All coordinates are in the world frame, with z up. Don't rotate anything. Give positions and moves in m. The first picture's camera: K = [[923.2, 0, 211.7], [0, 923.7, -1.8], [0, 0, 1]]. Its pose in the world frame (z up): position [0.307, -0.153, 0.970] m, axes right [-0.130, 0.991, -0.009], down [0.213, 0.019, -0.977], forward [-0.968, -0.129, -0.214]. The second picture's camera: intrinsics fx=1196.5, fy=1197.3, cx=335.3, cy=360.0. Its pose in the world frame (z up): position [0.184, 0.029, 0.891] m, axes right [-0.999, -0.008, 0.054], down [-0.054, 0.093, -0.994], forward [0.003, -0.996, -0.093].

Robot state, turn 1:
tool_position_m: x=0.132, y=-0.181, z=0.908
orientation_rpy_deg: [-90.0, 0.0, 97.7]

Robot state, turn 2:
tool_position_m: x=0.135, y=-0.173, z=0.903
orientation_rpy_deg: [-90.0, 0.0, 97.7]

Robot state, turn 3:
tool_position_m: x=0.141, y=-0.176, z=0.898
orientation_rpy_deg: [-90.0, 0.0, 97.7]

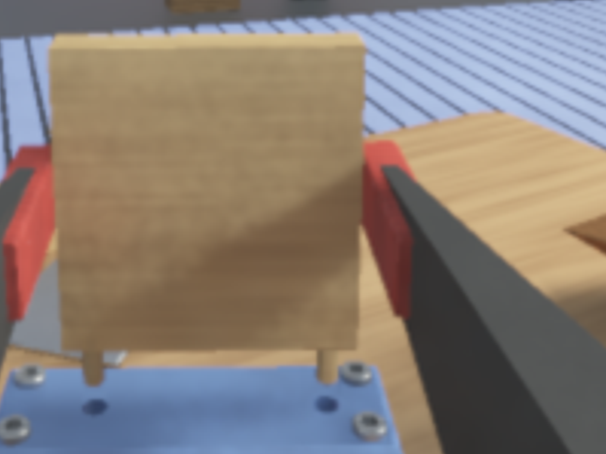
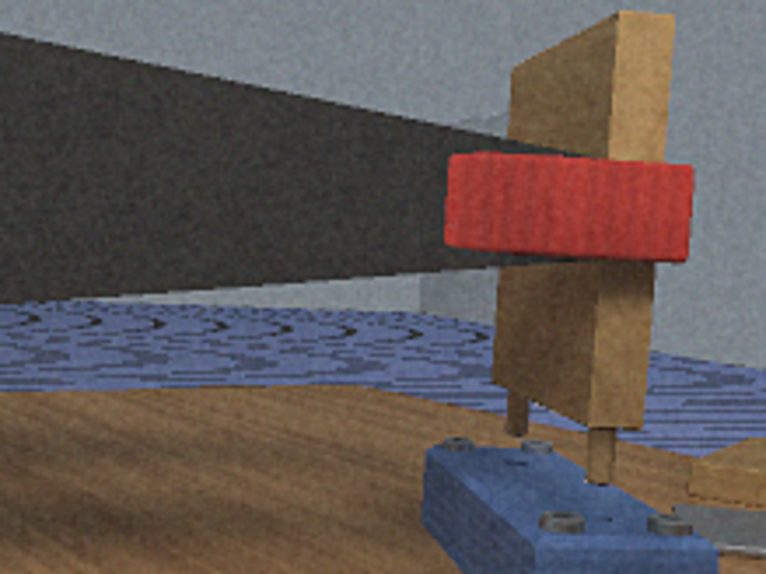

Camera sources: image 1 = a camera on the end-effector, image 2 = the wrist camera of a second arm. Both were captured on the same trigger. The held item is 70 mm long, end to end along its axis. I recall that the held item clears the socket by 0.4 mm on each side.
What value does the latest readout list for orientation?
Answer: [-90.0, 0.0, 97.7]
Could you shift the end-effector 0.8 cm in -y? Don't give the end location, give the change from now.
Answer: x=0.000, y=-0.008, z=0.000
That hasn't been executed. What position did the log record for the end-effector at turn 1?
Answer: x=0.132, y=-0.181, z=0.908
